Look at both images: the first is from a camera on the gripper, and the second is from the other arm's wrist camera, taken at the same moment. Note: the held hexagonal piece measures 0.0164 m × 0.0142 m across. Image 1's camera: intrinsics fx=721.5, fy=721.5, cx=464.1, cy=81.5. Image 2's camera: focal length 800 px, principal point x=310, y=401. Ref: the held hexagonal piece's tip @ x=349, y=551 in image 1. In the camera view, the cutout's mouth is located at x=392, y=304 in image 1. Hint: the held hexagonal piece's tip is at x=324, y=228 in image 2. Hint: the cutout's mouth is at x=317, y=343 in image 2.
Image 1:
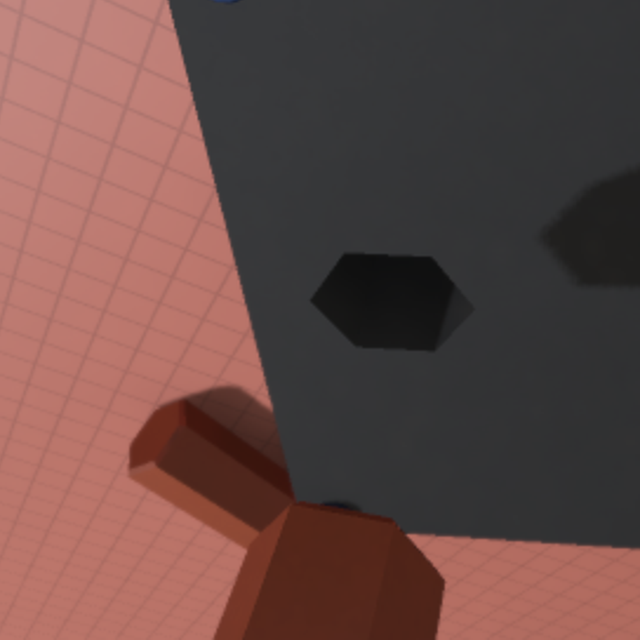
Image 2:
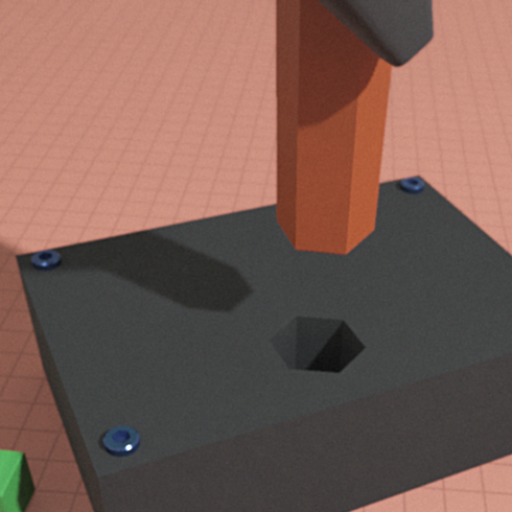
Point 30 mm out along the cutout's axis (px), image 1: x=335, y=625
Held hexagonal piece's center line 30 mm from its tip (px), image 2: x=334, y=54
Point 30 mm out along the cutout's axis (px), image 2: x=325, y=201
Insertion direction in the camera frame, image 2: [-0.04, 0.73, 0.68]
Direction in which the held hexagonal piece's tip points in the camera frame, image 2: [-0.03, 0.65, 0.76]
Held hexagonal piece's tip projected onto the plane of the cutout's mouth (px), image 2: x=317, y=343
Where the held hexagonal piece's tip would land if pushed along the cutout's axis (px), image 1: x=392, y=305
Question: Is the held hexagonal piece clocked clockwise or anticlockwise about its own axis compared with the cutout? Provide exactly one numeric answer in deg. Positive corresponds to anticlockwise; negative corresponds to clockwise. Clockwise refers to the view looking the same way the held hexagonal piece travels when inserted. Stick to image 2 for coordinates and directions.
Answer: -2
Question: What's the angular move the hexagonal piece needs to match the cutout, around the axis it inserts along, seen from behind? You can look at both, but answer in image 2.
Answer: 2 degrees counterclockwise
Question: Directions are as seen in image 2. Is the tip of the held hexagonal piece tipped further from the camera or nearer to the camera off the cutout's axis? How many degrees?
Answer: Further, 6 deg
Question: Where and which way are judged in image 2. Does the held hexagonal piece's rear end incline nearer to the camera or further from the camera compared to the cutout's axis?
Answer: Nearer
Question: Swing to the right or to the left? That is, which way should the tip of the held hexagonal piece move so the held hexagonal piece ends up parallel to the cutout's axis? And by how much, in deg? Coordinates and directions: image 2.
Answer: 0 deg
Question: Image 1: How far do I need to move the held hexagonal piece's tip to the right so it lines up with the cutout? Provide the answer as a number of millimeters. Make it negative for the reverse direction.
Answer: 0.0
